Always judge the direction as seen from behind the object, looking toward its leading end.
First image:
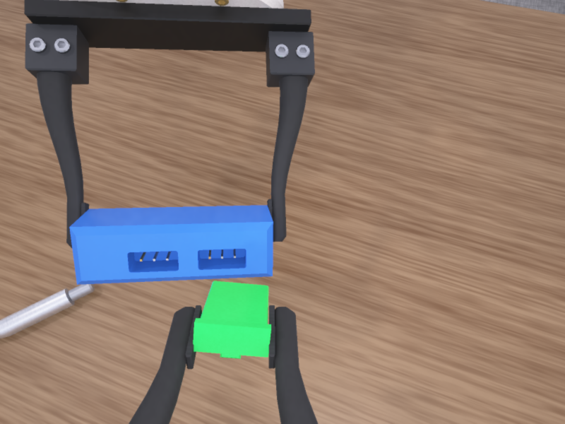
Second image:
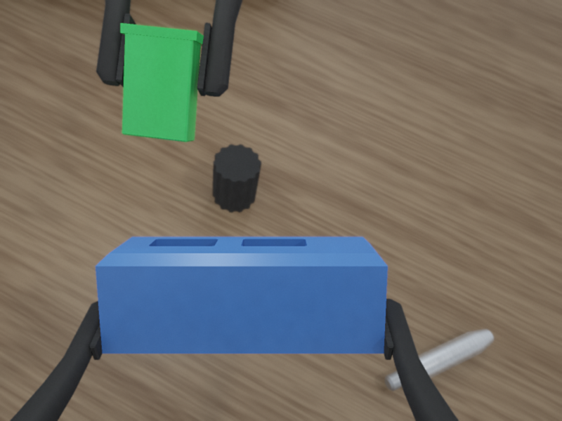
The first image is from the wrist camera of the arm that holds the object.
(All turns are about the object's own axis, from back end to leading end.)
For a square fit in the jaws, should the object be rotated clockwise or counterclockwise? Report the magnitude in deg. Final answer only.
counterclockwise, 5°

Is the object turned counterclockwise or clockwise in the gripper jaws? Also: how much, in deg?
clockwise, 5°
